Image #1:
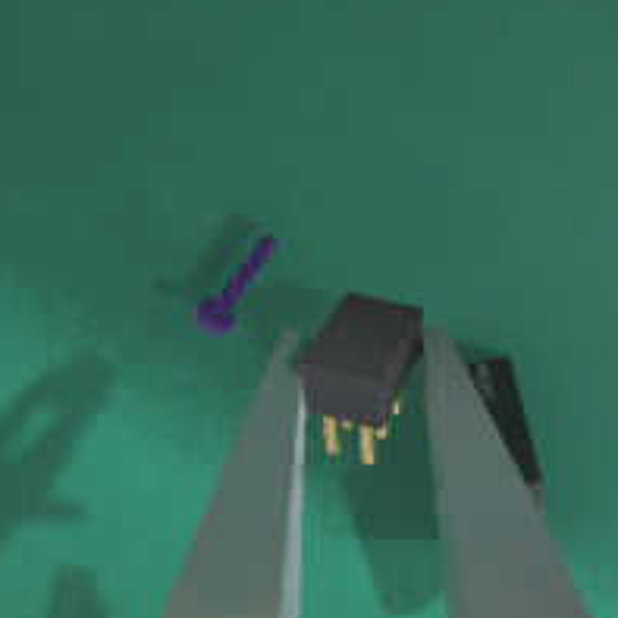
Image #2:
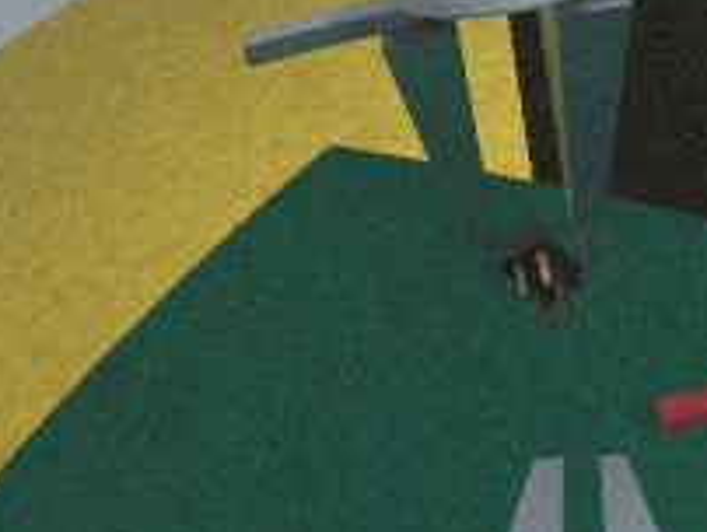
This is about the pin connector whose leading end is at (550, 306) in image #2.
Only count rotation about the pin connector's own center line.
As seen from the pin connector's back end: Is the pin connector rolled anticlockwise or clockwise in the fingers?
Clockwise

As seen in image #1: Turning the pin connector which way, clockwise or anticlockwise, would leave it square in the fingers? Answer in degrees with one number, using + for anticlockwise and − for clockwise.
23
